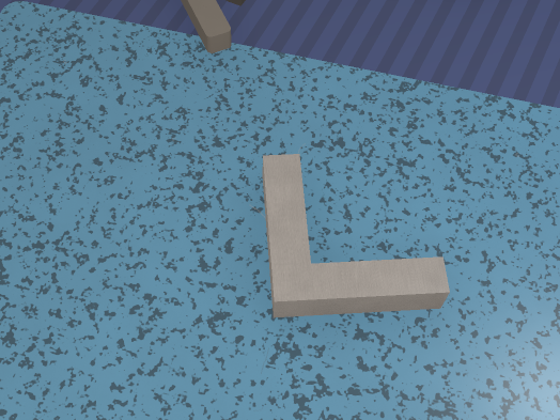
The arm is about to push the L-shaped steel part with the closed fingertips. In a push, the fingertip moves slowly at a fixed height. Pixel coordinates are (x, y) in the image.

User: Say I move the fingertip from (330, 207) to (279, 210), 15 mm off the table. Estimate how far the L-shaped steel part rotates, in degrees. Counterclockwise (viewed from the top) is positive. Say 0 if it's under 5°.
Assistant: 20
